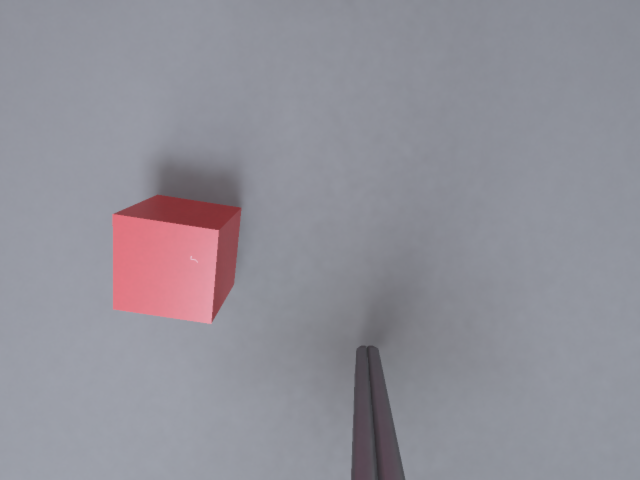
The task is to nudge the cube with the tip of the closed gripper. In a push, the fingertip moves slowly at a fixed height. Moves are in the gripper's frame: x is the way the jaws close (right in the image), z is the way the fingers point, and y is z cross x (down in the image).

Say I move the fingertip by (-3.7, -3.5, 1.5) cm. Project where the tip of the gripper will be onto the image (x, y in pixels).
(222, 224)

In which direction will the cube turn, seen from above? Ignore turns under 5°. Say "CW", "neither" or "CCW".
CCW

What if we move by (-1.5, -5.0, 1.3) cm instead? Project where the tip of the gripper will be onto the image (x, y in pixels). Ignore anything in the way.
(308, 174)

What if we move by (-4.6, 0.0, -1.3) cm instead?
(191, 399)
